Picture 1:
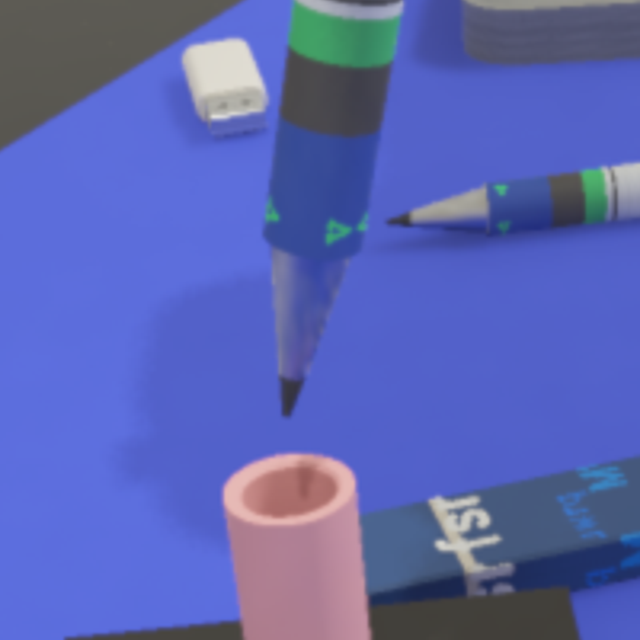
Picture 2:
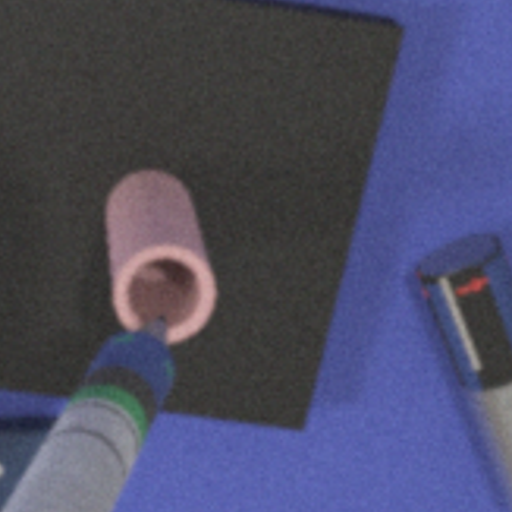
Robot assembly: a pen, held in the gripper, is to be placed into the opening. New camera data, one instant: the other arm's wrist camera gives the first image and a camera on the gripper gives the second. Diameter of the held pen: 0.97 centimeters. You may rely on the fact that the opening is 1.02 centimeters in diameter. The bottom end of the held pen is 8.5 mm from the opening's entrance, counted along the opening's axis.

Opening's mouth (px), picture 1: [288, 488]
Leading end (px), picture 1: [286, 415]
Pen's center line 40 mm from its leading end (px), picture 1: [346, 12]
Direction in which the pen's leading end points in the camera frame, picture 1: [-0.12, 0.78, 0.61]
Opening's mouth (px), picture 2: [164, 295]
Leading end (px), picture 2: [163, 317]
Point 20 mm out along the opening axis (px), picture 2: [174, 346]
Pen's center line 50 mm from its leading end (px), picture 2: [78, 473]
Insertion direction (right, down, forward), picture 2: [0.00, -0.51, 0.86]
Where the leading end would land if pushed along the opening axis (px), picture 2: [159, 297]
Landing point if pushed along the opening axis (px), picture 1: [295, 486]
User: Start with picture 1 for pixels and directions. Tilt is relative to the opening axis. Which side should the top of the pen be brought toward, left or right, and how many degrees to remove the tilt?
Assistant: Left, 14°
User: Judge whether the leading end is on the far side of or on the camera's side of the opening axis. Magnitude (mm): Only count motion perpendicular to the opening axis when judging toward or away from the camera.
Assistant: Far side, 0.4 mm
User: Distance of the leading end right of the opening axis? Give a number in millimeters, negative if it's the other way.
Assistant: 0.7
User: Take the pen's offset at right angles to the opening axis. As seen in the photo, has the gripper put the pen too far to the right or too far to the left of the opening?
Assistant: It has put it too far to the right.
